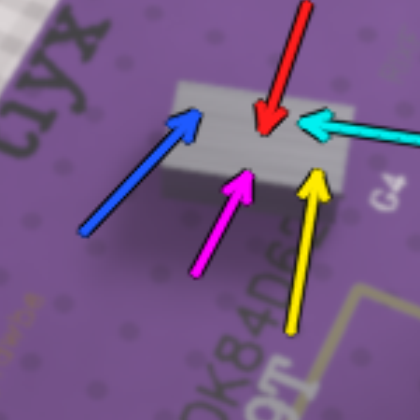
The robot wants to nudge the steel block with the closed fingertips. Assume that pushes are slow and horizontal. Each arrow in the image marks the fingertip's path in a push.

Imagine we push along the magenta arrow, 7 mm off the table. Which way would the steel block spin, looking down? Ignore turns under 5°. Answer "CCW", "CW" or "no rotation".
no rotation
